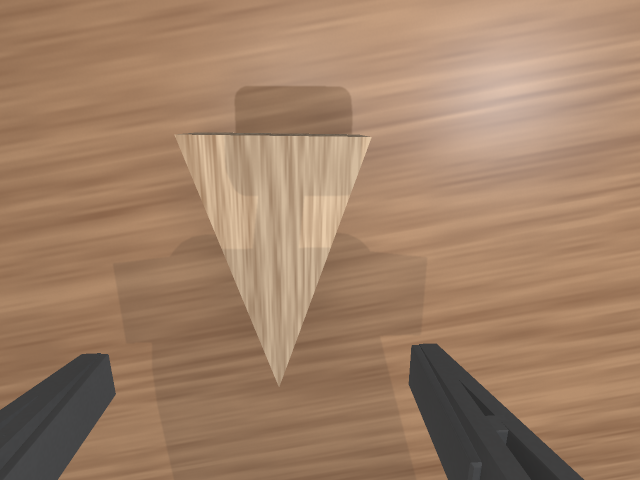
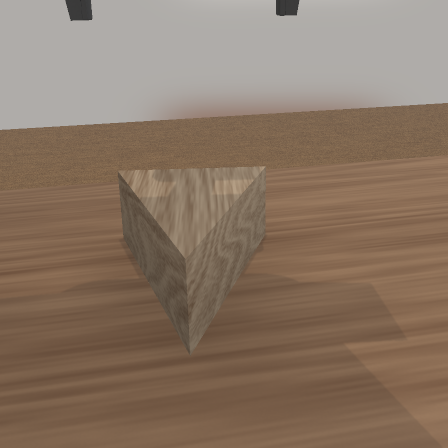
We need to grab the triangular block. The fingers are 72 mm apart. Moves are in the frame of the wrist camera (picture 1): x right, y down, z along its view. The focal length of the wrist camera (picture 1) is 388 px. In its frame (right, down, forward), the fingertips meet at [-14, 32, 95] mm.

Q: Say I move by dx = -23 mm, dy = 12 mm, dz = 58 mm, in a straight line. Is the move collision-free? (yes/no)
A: yes
